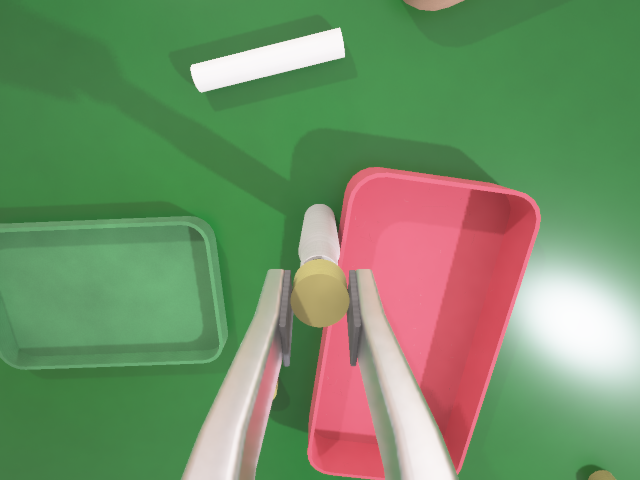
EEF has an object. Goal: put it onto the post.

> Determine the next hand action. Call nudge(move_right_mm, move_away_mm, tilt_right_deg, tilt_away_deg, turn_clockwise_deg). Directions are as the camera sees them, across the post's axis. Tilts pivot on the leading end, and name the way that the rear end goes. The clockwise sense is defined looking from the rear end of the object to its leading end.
nudge(-0.4, -0.3, 0, 0, 0)
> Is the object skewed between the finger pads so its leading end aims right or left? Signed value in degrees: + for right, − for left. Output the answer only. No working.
0.1
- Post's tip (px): [319, 274]
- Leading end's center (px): [320, 283]
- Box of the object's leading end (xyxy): [293, 258, 346, 307]
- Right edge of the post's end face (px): [339, 274]
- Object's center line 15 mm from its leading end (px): [319, 301]
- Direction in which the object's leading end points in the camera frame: [0.00, -0.29, 0.96]
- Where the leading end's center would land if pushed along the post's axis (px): [320, 274]
